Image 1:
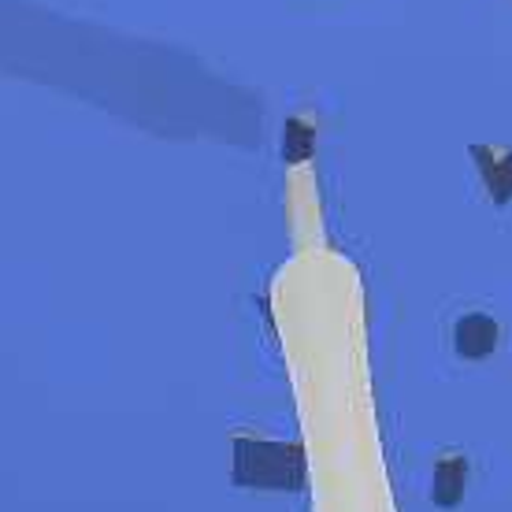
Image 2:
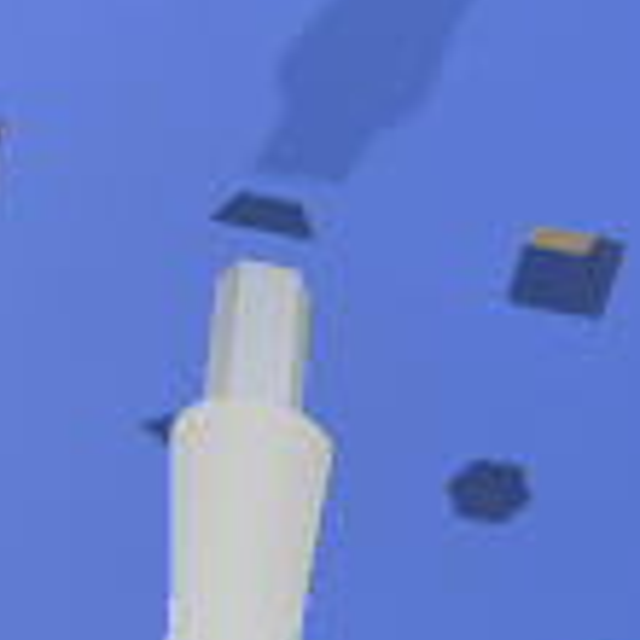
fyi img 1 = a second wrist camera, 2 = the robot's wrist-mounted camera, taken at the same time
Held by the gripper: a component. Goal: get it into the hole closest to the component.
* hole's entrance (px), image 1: (298, 140)
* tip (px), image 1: (296, 184)
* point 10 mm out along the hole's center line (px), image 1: (292, 218)
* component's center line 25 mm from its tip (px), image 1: (338, 422)
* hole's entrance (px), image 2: (266, 214)
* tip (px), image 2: (267, 275)
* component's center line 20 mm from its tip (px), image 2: (240, 561)
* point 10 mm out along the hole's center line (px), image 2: (269, 322)
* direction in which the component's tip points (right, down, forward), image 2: [0.17, -0.60, 0.78]
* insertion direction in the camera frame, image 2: [0.10, -0.48, 0.87]
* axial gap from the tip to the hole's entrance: 0.006 m
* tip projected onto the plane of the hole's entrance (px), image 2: (265, 215)
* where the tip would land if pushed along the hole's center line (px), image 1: (300, 141)
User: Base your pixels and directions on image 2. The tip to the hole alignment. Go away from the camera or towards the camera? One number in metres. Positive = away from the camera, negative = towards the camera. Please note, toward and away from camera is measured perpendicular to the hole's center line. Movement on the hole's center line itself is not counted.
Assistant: 0.000
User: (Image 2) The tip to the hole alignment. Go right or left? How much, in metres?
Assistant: 0.000 m
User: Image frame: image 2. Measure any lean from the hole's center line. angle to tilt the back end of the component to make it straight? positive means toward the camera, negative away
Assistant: +8°
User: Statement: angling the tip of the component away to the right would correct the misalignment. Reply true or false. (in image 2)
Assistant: false
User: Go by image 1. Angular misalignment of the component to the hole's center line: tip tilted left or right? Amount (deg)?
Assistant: left, 9 degrees
